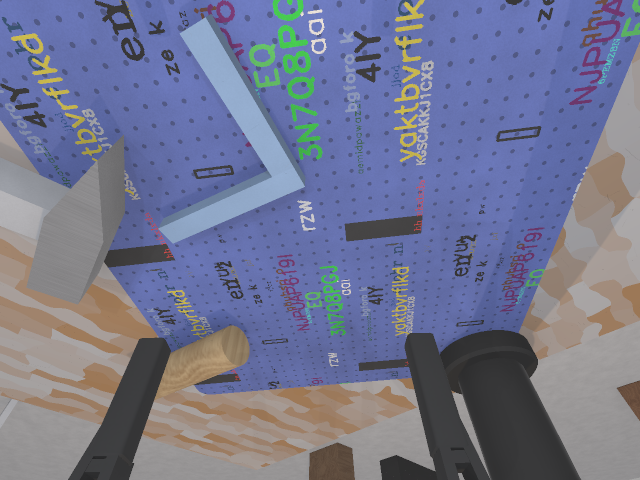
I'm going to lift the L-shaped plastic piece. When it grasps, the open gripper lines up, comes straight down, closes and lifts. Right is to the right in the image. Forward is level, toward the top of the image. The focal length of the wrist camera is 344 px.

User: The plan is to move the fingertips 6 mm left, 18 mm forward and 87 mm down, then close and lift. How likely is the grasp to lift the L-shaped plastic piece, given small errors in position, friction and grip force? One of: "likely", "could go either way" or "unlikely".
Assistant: unlikely

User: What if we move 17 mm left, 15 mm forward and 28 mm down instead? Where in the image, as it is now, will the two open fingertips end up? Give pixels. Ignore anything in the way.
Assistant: (136, 261) and (353, 258)

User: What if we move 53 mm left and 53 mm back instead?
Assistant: (86, 413) and (274, 409)

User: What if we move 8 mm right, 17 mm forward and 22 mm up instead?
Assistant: (155, 376) and (459, 370)

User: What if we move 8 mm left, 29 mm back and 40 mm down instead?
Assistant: (194, 307) and (363, 304)

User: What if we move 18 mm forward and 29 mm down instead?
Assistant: (179, 252) and (397, 249)

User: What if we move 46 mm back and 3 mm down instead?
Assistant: (198, 396) and (387, 392)

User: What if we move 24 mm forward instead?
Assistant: (148, 302) and (417, 297)

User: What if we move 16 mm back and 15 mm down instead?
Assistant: (190, 336) and (392, 332)
